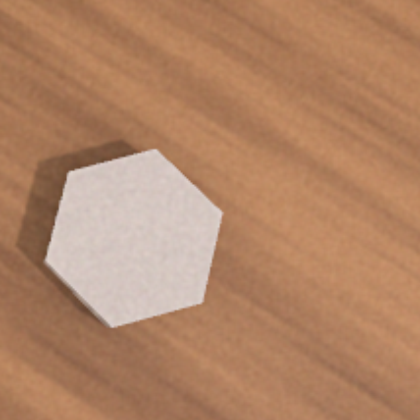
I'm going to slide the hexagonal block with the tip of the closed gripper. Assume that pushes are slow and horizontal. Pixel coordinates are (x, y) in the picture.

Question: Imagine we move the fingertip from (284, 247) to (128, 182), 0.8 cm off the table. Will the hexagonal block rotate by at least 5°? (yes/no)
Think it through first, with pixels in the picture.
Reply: In the picture, it goes mostly left.
The center of mass is at (131, 238).
The push's line passes above the center of mass.
Pushing left, above the center of mass, turns it counterclockwise.
Answer: yes
